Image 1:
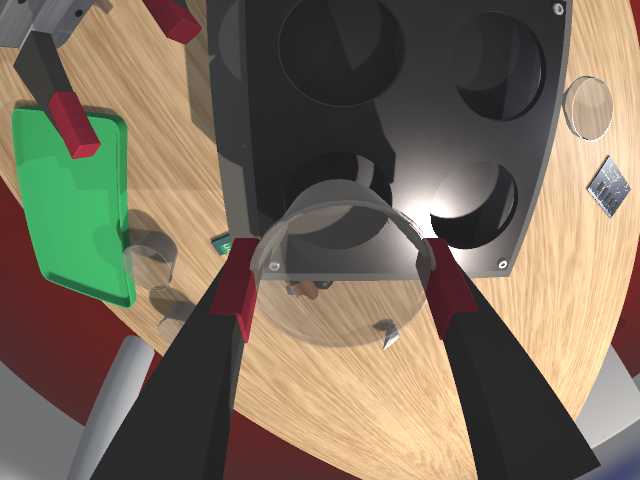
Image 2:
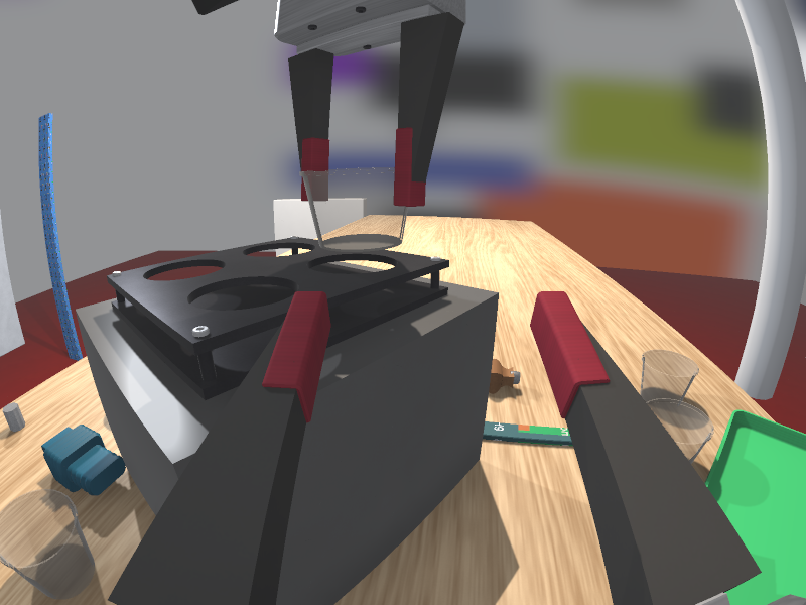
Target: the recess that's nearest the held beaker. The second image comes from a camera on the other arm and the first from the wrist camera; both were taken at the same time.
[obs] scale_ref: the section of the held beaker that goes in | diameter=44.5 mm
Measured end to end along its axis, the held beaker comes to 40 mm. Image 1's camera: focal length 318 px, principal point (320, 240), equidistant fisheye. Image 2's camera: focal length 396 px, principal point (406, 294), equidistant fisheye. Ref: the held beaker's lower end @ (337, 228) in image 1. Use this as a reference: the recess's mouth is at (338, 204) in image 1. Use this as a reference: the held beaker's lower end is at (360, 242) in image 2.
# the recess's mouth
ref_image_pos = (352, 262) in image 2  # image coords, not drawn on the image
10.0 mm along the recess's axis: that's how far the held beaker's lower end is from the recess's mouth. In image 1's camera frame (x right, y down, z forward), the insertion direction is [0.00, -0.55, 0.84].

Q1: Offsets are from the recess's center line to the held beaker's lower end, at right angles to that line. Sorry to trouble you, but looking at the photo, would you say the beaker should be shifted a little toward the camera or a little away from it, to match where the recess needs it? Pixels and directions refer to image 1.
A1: toward
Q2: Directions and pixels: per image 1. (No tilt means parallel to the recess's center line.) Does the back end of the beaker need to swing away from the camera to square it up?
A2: Yes
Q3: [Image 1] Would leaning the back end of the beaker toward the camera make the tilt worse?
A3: Yes
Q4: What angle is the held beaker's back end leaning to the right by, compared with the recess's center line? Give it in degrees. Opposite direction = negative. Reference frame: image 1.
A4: 0
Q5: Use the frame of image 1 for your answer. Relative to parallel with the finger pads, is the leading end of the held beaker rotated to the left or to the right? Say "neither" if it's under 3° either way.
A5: neither
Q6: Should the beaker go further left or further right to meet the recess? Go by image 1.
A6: right
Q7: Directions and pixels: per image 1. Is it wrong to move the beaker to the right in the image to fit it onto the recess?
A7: No
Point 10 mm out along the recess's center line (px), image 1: (339, 215)
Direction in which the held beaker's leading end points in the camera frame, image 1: [0.00, -0.51, 0.86]
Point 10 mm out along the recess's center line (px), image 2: (351, 244)
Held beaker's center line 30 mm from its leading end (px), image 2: (358, 186)
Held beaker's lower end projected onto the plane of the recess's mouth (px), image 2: (361, 260)
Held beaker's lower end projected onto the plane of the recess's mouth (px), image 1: (336, 217)
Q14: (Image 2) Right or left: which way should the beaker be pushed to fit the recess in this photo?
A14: It should be pushed to the left.
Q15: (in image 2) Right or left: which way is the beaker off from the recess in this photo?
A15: It's off to the right.
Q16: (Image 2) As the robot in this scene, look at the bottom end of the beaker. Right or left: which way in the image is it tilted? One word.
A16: right
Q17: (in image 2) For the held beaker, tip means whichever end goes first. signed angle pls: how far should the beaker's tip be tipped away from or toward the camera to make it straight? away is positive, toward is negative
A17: -2°
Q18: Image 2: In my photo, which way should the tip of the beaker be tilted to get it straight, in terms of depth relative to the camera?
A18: Toward the camera
